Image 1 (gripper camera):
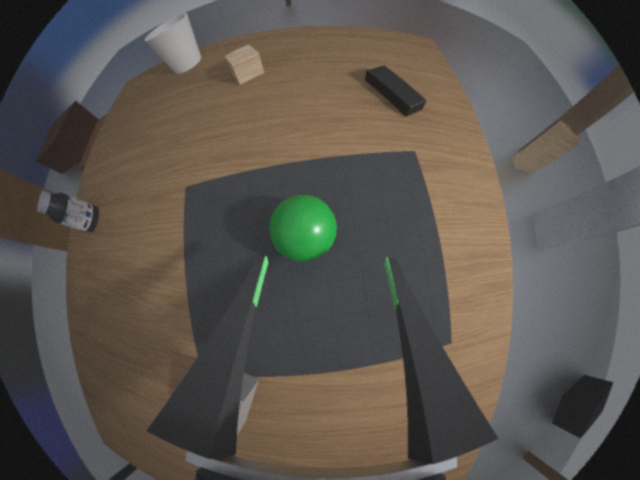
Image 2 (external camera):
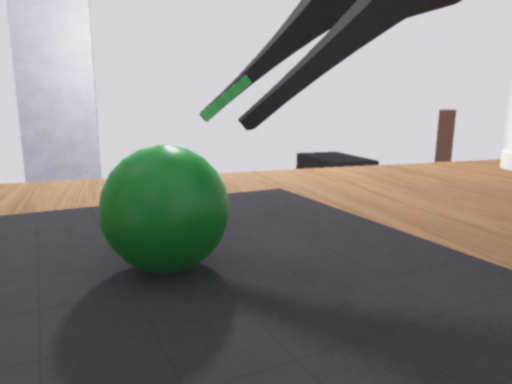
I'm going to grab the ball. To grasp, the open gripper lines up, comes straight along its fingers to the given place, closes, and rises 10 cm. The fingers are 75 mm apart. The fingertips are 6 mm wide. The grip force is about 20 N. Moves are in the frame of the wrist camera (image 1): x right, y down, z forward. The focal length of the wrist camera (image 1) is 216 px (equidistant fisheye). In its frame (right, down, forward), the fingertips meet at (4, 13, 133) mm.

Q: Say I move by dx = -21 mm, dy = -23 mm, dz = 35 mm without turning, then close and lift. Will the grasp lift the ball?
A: Yes

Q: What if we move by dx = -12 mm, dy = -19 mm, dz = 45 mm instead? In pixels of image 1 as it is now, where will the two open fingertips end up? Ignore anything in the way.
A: (266, 232) and (356, 233)

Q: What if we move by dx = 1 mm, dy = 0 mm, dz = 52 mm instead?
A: (282, 253) and (369, 254)
